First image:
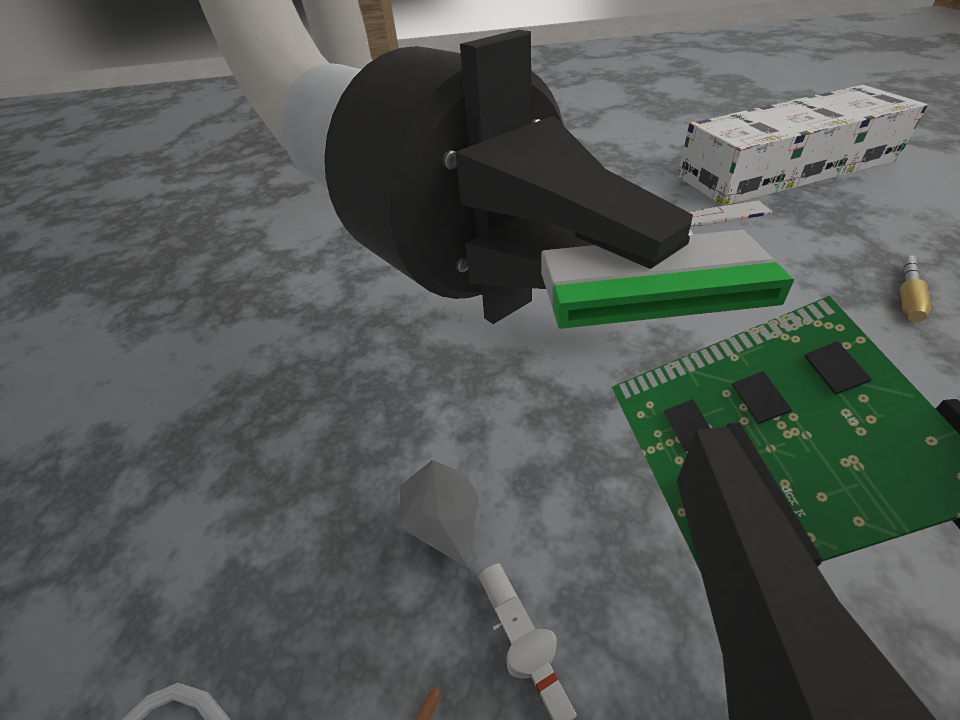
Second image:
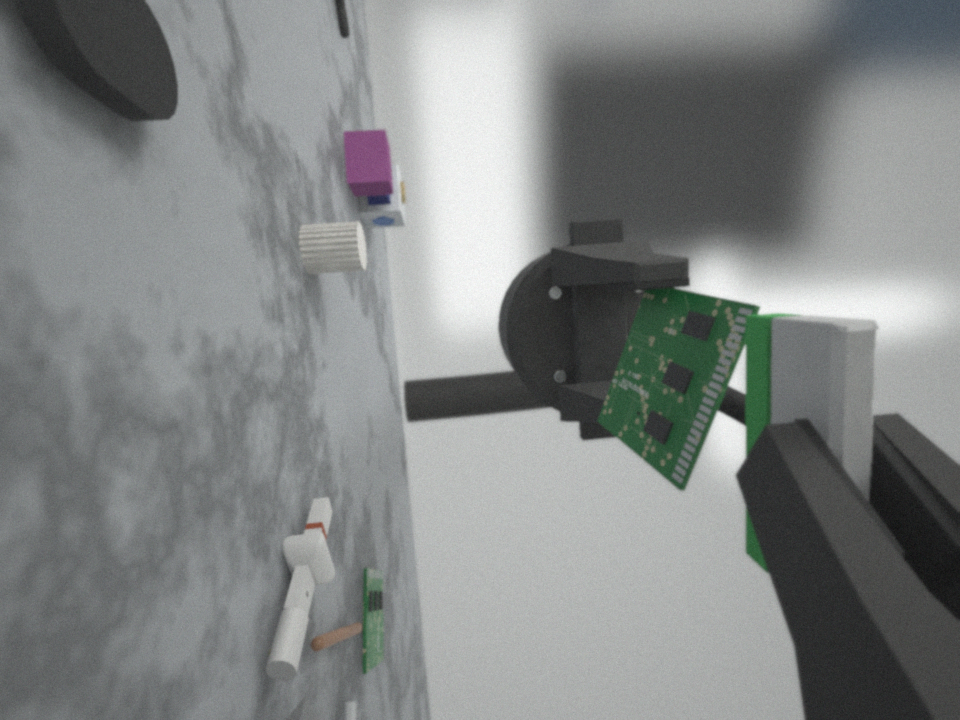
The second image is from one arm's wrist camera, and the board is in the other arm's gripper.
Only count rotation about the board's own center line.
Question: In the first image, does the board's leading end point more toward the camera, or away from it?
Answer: Away

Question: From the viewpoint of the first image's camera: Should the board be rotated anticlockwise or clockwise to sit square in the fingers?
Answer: Clockwise

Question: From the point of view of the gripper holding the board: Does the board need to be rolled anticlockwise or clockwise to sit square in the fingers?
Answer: Clockwise
